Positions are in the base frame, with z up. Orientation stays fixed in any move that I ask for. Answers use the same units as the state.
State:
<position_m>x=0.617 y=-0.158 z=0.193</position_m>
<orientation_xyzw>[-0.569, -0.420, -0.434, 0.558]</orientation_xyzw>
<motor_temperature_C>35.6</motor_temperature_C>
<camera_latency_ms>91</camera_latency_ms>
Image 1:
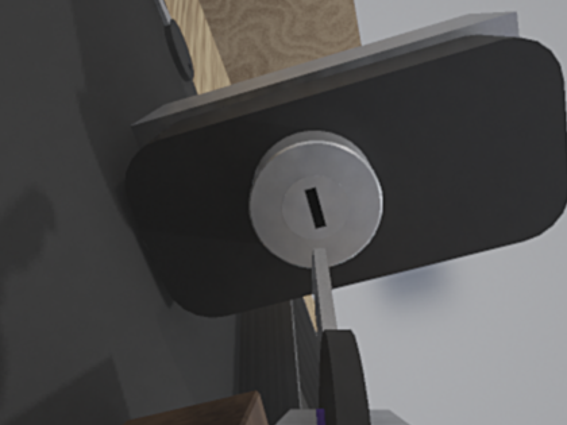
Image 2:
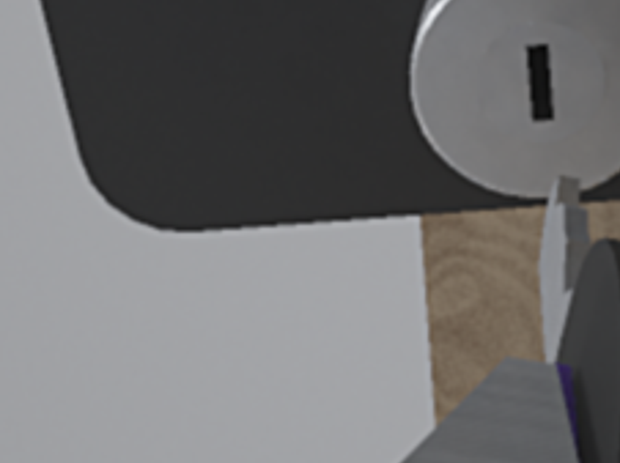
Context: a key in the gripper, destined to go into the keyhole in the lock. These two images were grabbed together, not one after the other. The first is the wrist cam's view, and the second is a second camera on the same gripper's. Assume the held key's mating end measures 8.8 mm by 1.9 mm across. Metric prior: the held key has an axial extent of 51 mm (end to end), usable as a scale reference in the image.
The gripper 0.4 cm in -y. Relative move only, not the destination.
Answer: x=0.000 y=-0.004 z=0.000
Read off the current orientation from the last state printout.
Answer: [-0.569, -0.420, -0.434, 0.558]
